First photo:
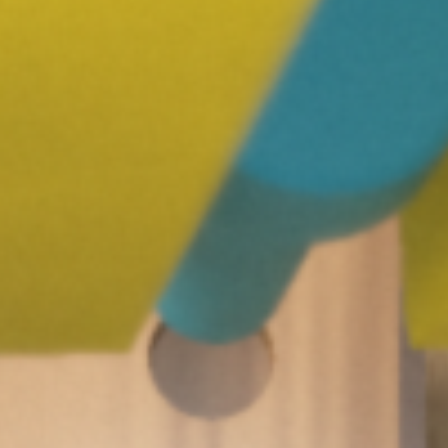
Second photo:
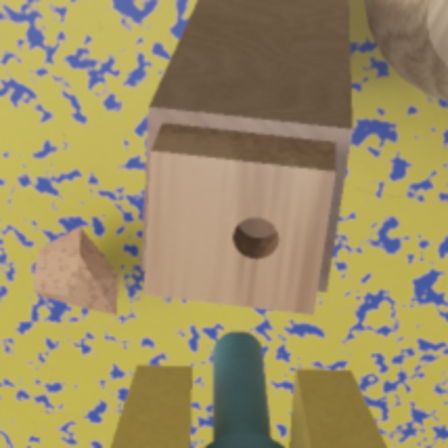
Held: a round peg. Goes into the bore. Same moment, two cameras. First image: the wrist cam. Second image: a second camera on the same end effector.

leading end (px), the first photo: (215, 276)
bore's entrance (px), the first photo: (211, 357)
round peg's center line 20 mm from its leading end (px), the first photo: (264, 167)
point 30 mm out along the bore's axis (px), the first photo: (215, 293)
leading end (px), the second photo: (237, 353)
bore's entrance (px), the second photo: (255, 238)
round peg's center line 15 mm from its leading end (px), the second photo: (240, 408)
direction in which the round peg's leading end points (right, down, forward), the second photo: [0.00, -0.45, 0.89]
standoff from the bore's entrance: 3.58 cm
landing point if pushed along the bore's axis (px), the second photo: (255, 238)
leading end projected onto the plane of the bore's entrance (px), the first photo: (209, 356)
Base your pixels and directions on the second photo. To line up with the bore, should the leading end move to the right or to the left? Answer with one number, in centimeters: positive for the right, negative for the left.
0.01
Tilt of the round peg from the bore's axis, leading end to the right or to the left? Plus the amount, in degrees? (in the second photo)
5° left
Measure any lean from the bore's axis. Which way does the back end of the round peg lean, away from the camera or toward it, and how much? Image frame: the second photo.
Toward the camera, 6 degrees.
